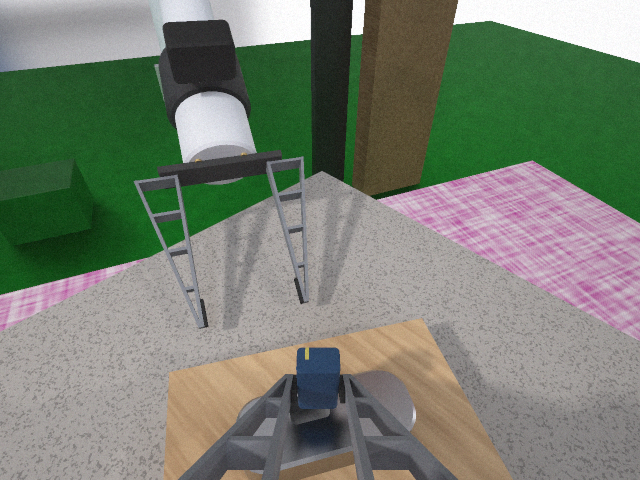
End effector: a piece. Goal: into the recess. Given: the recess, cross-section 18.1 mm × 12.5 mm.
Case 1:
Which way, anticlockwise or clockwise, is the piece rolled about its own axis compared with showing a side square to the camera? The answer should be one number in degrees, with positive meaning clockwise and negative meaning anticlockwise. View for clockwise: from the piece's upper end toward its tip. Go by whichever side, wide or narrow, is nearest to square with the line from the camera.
-1
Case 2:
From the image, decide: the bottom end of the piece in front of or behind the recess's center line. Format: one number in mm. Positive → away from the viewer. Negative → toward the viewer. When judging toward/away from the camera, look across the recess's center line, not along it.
-0.5
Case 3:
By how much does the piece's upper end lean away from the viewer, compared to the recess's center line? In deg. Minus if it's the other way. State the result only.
0
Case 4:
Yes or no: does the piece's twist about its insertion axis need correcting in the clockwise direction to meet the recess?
No
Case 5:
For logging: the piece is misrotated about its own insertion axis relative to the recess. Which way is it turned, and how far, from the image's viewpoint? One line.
clockwise 14 degrees
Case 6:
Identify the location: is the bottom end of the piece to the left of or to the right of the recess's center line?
Right
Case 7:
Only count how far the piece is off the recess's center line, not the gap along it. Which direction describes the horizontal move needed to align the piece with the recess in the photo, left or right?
Left
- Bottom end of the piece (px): (317, 396)
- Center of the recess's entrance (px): (308, 407)
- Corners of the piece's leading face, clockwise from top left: (299, 384), (336, 384), (337, 409), (298, 409)
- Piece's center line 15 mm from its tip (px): (318, 379)
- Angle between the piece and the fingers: 49 deg
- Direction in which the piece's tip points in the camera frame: [-0.01, 0.75, 0.66]
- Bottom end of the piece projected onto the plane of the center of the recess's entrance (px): (317, 408)
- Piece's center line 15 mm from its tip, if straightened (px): (317, 379)
